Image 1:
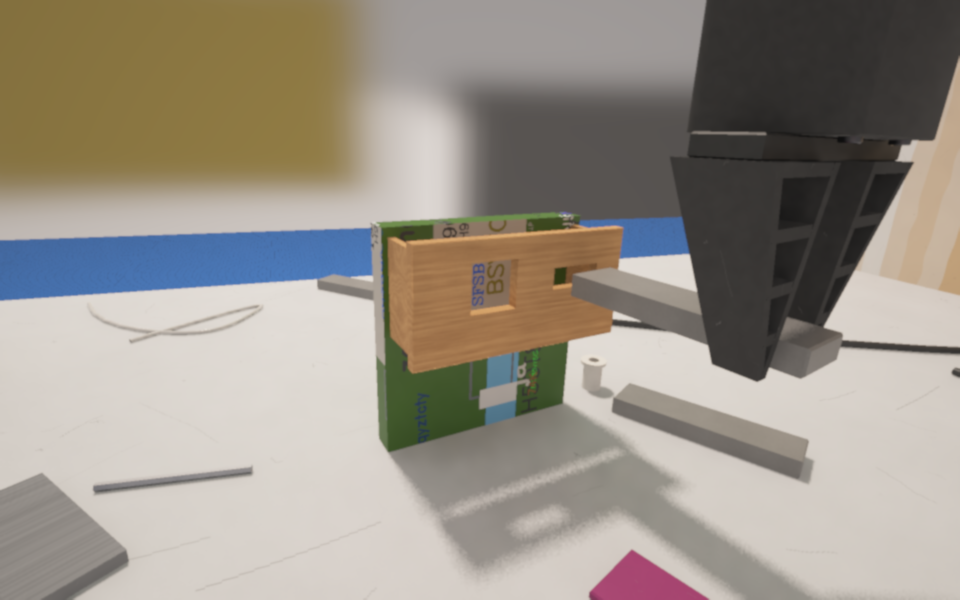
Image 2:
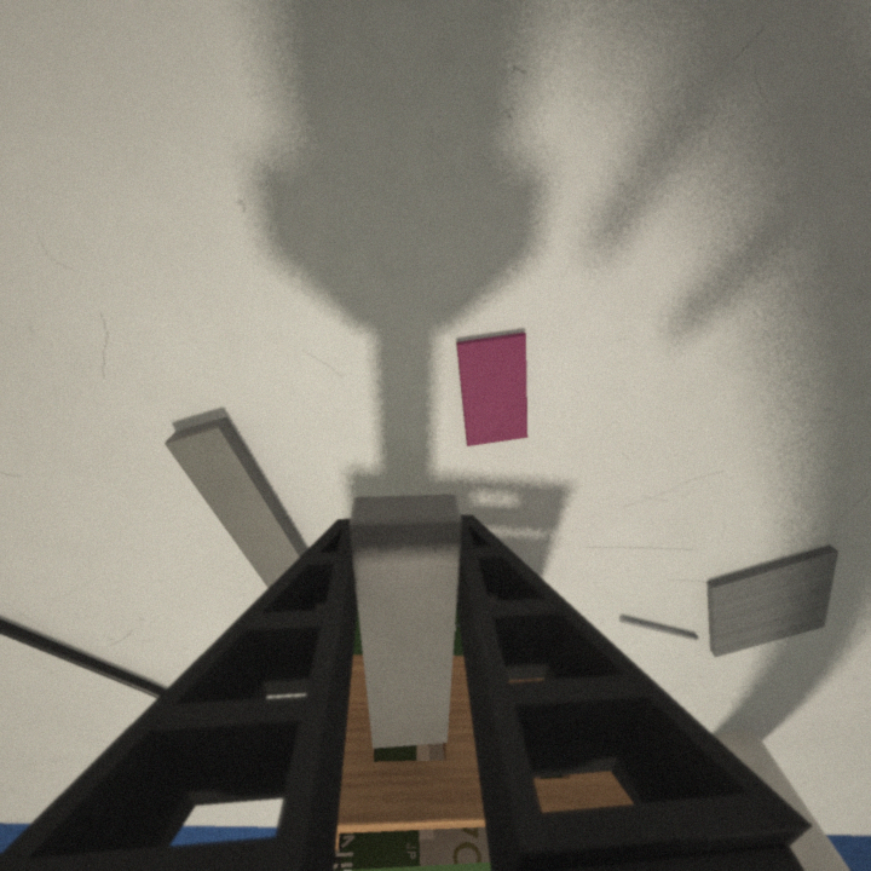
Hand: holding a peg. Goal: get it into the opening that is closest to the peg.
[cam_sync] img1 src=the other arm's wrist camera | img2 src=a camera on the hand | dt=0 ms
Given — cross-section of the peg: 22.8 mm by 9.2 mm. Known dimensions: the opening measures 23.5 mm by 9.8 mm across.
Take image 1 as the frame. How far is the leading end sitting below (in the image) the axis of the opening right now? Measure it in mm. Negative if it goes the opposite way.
-0.4
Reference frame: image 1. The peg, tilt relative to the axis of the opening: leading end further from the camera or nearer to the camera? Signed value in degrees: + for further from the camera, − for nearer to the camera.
-6.1
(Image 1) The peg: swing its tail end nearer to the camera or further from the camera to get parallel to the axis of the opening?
nearer
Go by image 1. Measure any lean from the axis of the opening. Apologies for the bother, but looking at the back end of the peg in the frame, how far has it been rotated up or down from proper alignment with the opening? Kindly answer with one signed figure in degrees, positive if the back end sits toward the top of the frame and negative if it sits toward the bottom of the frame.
+2.5°
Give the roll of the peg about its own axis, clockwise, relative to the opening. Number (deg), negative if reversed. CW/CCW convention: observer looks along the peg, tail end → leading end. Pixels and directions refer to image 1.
0.0
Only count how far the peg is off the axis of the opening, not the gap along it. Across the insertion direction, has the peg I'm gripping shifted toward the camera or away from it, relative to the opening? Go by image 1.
It has shifted away from the camera.
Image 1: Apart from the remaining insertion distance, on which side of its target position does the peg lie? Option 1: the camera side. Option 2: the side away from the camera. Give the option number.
2
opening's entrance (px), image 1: (575, 276)
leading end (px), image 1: (589, 280)
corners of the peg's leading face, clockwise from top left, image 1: (572, 275), (607, 269), (605, 286), (571, 293)
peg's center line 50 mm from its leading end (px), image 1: (697, 315)
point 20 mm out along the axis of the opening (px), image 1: (607, 288)
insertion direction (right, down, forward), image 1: [-0.49, -0.29, 0.82]
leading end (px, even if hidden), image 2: (409, 730)
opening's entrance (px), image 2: (410, 743)
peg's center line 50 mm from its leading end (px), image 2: (408, 628)
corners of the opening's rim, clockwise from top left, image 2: (375, 727), (444, 726), (446, 760), (373, 761)
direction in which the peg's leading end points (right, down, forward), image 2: [-0.02, 0.88, 0.48]
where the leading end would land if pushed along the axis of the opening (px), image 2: (407, 743)
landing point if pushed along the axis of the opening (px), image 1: (577, 276)
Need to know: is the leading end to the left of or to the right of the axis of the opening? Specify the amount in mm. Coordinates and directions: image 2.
left, 1.0 mm
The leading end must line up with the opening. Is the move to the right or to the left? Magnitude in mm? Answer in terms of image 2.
right, 1.0 mm
